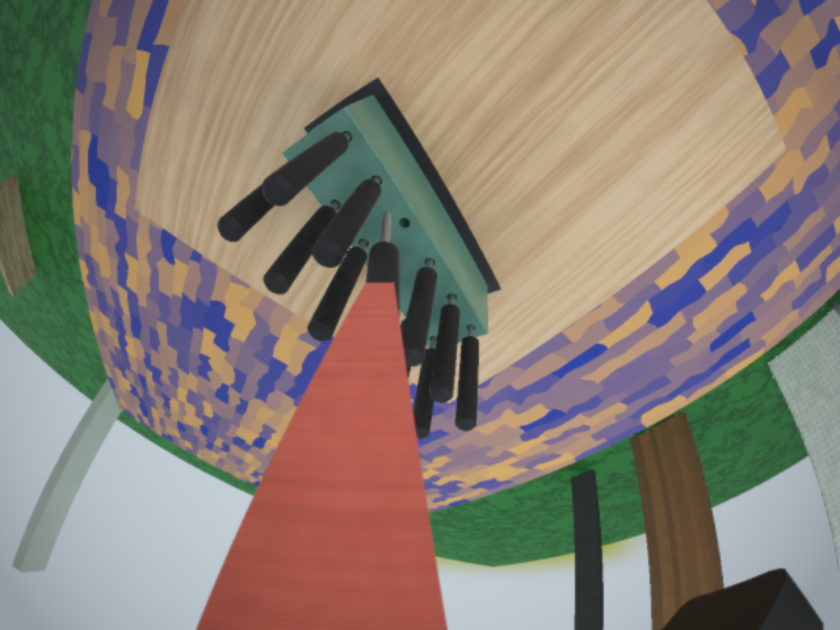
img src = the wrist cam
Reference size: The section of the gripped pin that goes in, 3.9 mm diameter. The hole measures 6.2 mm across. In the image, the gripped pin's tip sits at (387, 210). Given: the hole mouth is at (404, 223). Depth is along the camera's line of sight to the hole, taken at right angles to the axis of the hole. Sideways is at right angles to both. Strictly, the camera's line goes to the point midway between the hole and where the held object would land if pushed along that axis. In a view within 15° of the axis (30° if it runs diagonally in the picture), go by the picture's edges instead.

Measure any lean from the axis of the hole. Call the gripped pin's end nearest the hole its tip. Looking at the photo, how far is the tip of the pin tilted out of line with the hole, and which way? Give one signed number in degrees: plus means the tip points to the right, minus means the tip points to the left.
-9°
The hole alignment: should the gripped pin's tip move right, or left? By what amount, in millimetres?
Right, 10.5 mm
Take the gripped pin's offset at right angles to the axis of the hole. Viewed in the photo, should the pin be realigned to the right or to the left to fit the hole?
Right
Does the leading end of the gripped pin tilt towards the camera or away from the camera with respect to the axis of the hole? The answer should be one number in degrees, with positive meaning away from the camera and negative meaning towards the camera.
4
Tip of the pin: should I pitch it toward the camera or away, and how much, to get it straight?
Toward, 4°
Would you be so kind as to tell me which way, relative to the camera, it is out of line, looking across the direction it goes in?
Toward the camera
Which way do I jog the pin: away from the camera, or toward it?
away
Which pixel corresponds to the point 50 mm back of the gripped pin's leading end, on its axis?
(383, 268)
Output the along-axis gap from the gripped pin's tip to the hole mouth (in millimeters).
18.6 mm
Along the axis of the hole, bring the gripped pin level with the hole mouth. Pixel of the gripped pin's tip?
(394, 196)
